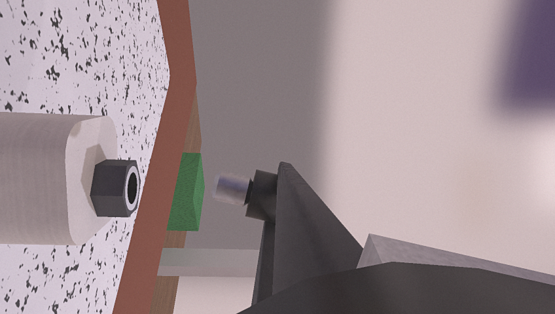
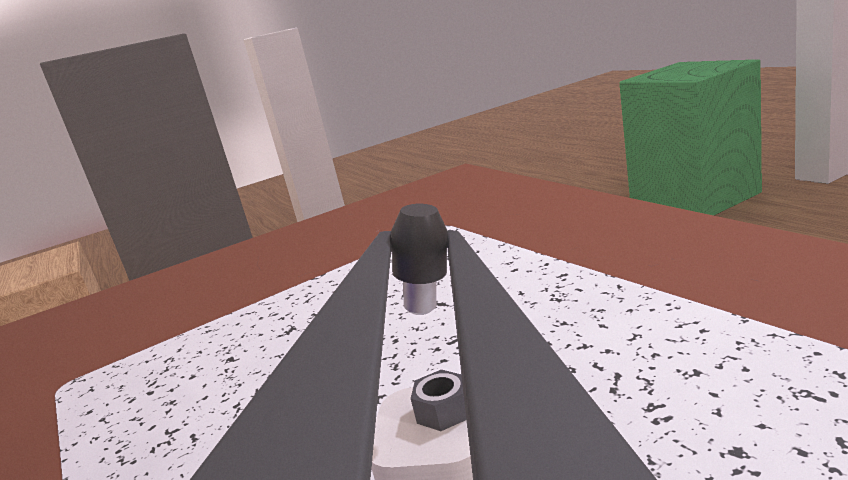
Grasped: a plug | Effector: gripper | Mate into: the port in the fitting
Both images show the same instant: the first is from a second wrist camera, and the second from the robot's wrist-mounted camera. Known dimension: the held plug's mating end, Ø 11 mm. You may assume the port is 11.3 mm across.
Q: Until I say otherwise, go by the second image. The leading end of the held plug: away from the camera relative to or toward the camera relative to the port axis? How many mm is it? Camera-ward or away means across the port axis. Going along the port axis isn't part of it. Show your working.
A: The second image: leading end at [420, 309], port at [438, 386]
The first image: leading end at [213, 184], port at [132, 188]
Let g be the gap along the axis, d the offset away from the second image's camera, and s the offset to the right in the second image
s ≈ 0.0 mm
In the second image it looks 25.8 mm out along the axis: 0.83 g + 0.56 d = 25.8
In the first image it looks -2.3 mm across the axis (down is positive): -0.49 d + 0.87 s = -2.3
Solving: g = 27.9 mm, d = 4.7 mm
Answer: Away, 4.7 mm
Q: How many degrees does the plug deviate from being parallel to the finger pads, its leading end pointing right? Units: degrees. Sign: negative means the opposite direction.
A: 0
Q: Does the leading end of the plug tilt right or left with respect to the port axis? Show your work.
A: Leading end at [420, 309]
30 mm back along its center line: [419, 225]
If it were straight, that would be at [400, 226]
The difference has a component of 18.1 px right
At about 3.17 px/mm, that's 18.1 / 3.17 = 5.7 mm
Its back end leans asin(5.7 / 30) = 11° that way, so its leading end points left
Answer: Left
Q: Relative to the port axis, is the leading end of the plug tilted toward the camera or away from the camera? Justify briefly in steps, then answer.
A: Leading end at [420, 309]
30 mm back along its center line: [419, 225]
If it were straight, that would be at [400, 226]
The difference has a component of 1.8 px toward the camera
At about 1.03 px/mm, that's 1.8 / 1.03 = 1.7 mm
Its back end leans asin(1.7 / 30) = 3° that way, so its leading end points away from the camera
Answer: Away
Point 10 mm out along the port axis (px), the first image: [161, 188]
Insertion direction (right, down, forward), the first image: [-1.00, -0.03, -0.05]
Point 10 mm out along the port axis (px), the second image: [432, 362]
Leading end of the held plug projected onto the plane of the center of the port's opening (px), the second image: [436, 379]
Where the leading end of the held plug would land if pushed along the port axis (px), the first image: [136, 181]
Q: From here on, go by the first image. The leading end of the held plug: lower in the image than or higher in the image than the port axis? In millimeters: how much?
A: Higher, 2.2 mm
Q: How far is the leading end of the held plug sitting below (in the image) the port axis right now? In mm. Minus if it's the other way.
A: -2.2
